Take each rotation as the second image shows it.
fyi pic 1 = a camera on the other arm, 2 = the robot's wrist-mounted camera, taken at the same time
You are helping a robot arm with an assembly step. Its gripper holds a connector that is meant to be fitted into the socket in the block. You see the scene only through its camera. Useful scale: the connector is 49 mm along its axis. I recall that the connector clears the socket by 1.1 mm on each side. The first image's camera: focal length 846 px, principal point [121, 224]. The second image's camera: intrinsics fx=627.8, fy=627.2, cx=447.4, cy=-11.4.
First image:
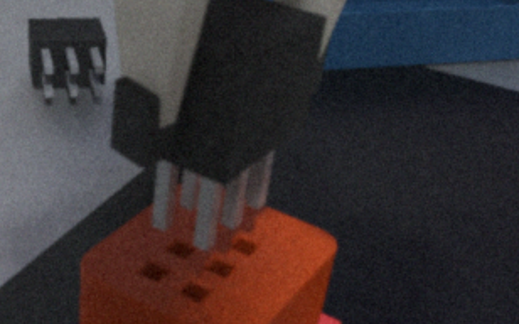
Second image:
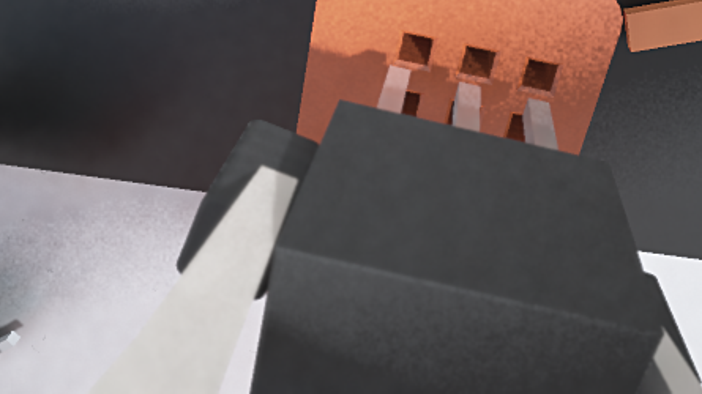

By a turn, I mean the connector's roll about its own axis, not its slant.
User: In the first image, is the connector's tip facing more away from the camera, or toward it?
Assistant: Away
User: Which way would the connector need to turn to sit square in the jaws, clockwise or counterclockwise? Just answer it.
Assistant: Clockwise
